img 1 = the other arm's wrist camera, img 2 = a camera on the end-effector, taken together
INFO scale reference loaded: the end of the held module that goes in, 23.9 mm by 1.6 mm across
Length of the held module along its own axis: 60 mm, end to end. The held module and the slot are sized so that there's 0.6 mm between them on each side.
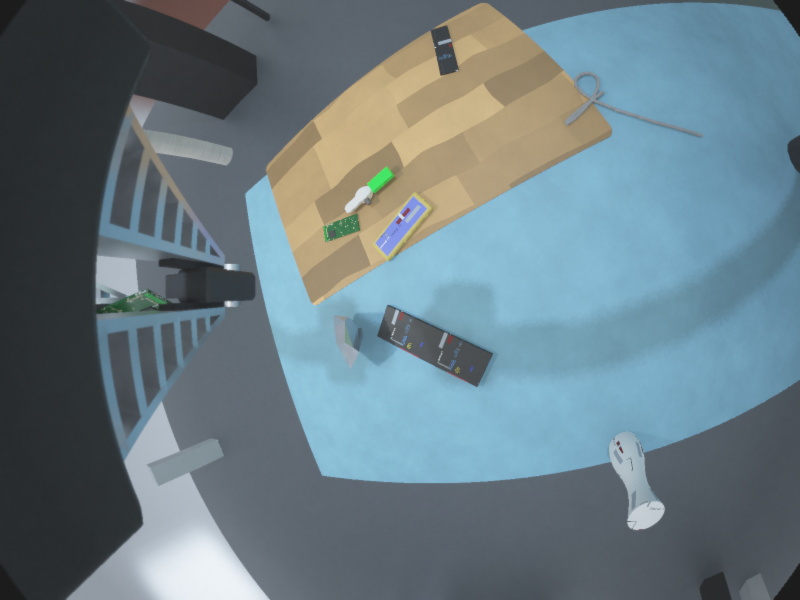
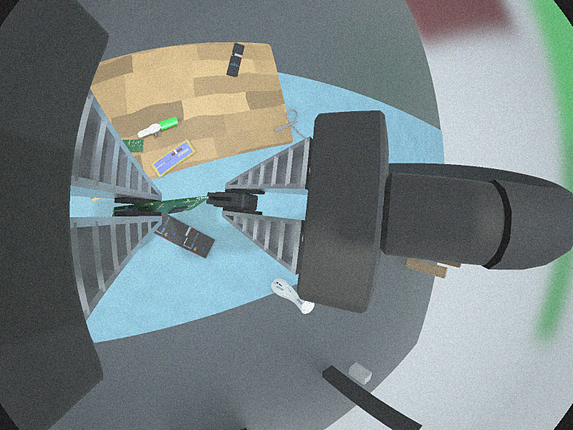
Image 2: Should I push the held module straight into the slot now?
Not yet. Swing the held module's back end 11° up in the image, pivoting on its leading end. Roll it 23° clockwise, as seen from its back end. Move the held module 5.1 mm up in the image. Then slide it straight in.
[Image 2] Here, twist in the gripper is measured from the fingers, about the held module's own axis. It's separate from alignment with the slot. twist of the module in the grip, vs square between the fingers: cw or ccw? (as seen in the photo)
ccw
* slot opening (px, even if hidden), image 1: (191, 287)
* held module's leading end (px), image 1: (165, 300)
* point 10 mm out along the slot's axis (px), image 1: (175, 288)
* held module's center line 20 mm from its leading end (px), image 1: (140, 309)
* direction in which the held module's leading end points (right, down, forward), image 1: [0.98, -0.21, -0.02]
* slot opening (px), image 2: (219, 198)
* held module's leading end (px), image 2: (199, 203)
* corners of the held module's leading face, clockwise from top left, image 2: (190, 208), (208, 195), (209, 198), (190, 210)
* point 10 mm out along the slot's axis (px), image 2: (208, 197)
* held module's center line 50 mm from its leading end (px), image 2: (127, 213)
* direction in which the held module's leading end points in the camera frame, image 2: [0.52, -0.14, 0.84]
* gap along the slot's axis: 17.1 mm
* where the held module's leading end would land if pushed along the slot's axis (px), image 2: (218, 205)
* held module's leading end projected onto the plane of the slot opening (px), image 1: (191, 299)
